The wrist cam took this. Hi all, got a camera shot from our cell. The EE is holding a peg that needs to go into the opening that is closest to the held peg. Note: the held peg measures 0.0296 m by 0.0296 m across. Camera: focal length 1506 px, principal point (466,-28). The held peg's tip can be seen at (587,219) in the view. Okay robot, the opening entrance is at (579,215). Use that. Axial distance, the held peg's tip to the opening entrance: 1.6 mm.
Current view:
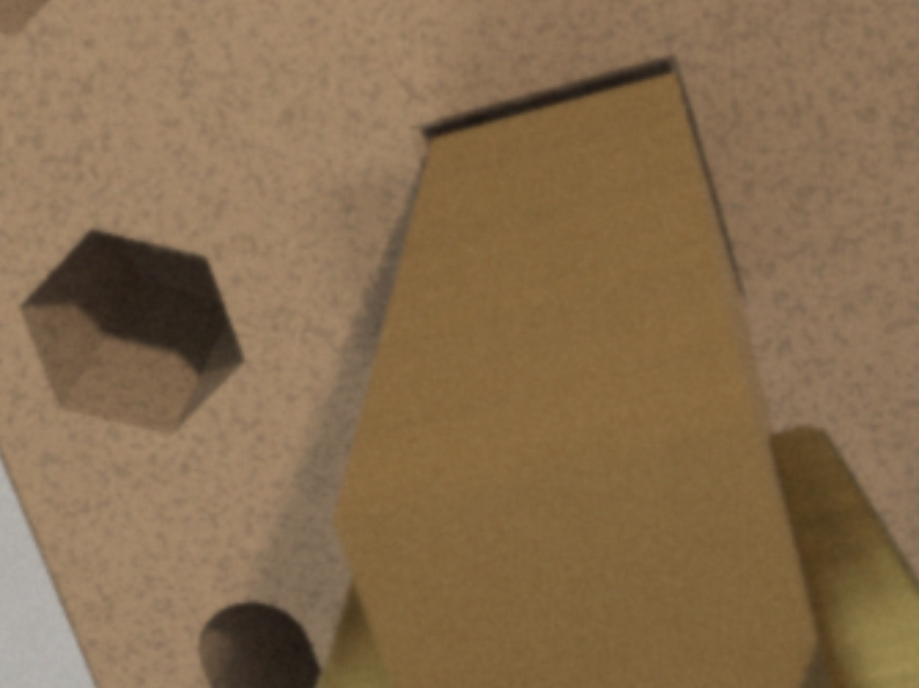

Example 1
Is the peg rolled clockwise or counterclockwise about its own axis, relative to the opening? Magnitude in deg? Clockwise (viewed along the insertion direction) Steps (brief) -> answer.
Across its leading end, its midline runs from (469,250) to (708,187)
Matched to the opening, that would run from (469,250) to (708,187)
So it's rolled about 0°
So: 0 degrees
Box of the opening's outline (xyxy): [419, 63, 738, 359]
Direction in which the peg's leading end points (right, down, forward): [0.07, -0.23, 0.97]
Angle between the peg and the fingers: 14 degrees
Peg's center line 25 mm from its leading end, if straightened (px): (590,314)
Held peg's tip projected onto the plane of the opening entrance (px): (587,214)
